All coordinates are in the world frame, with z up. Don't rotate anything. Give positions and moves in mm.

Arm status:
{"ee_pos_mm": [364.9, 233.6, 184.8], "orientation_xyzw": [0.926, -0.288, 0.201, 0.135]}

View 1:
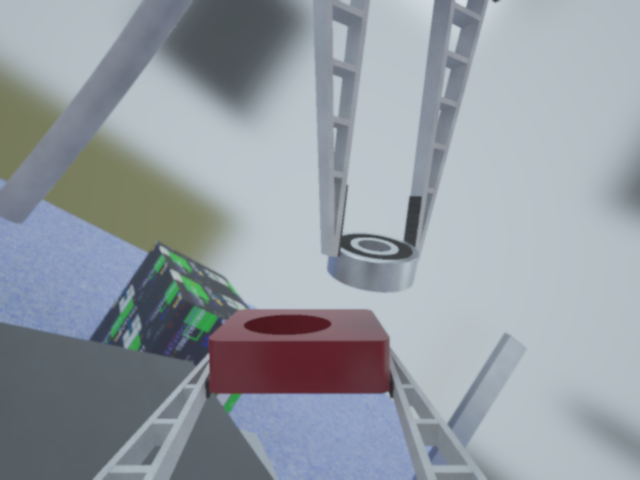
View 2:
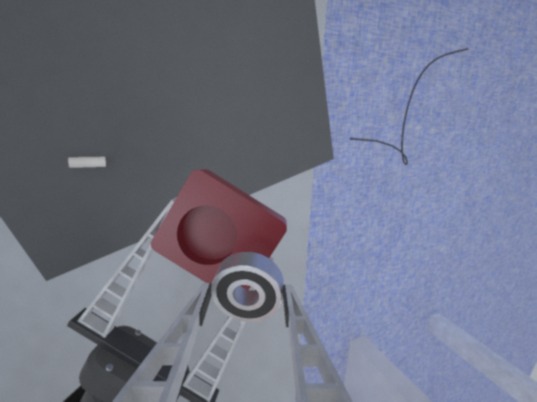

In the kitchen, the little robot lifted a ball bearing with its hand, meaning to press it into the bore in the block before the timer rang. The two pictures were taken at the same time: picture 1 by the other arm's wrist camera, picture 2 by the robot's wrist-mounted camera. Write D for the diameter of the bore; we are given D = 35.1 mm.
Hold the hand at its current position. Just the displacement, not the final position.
[0.0, 0.0, 0.0]
